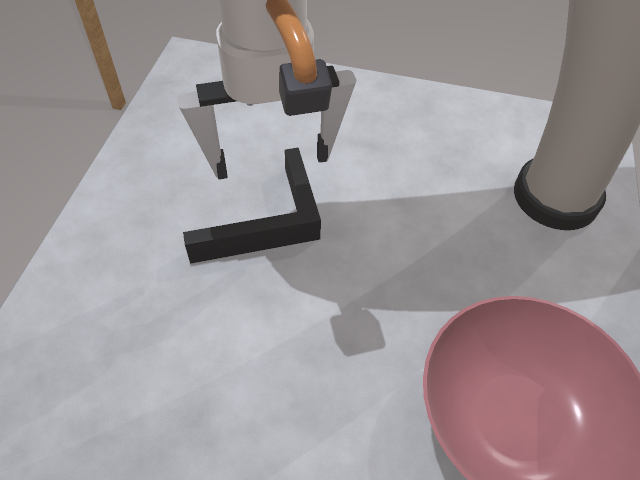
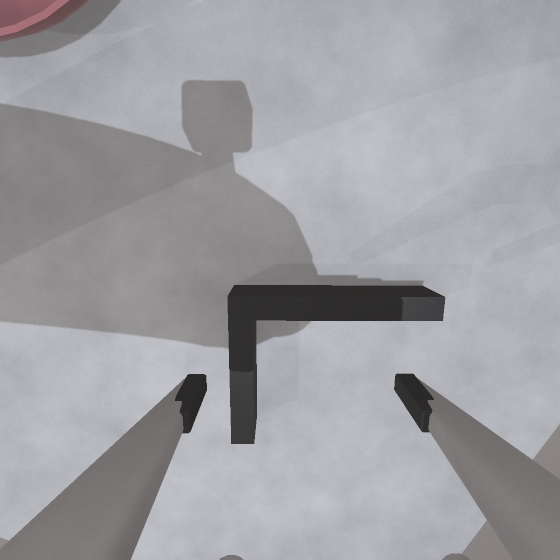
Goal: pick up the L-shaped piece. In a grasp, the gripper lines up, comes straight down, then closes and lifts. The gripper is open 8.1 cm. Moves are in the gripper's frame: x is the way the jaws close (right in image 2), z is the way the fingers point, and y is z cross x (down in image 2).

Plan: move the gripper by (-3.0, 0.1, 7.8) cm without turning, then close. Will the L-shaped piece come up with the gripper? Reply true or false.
true

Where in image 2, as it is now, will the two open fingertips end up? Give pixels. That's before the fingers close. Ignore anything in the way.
(185, 325) and (308, 324)
